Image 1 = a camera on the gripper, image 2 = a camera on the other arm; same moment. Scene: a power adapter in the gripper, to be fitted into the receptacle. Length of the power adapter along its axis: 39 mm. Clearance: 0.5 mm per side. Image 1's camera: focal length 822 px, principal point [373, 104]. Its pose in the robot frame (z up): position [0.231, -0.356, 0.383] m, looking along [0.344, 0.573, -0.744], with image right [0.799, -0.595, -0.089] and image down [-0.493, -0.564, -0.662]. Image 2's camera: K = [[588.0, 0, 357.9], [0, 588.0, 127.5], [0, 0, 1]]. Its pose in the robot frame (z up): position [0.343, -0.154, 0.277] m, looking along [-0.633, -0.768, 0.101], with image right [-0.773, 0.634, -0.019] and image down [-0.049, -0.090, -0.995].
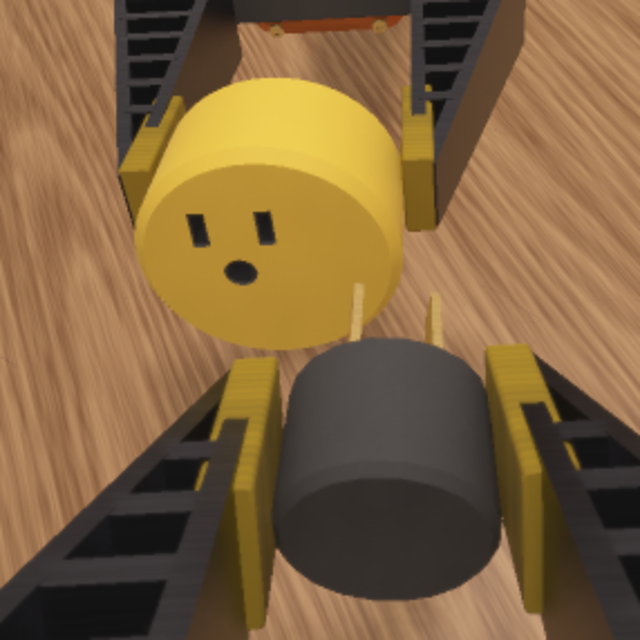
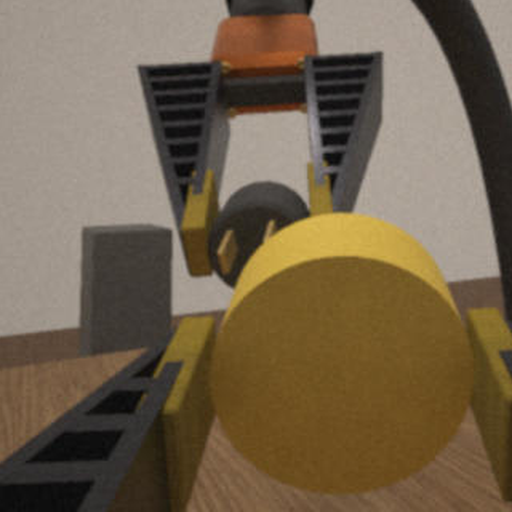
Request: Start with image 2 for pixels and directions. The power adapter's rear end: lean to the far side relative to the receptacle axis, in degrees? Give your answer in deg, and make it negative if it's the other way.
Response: -1
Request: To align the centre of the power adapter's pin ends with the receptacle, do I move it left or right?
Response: Right
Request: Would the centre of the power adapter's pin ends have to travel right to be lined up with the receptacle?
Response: Yes
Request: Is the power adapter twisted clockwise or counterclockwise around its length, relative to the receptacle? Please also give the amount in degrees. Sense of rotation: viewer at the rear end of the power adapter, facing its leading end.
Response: 12° clockwise
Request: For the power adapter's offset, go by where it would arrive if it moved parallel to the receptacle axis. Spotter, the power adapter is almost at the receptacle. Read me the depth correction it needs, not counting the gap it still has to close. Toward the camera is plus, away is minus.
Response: +5.6 mm
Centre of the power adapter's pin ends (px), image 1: [390, 322]
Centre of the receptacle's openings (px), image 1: [236, 250]
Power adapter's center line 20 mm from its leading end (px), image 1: [388, 421]
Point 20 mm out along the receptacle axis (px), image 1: [215, 329]
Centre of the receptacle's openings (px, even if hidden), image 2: [363, 297]
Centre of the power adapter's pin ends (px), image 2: [250, 274]
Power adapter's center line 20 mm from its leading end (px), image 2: [259, 245]
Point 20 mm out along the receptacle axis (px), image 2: [360, 263]
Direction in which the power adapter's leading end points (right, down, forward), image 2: [0.04, 0.20, -0.98]
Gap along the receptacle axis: 17.9 mm
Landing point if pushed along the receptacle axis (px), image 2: [240, 307]
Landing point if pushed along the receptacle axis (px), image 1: [392, 251]
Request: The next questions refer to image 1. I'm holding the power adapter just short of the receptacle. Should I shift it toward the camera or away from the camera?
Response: I should shift it away from the camera.
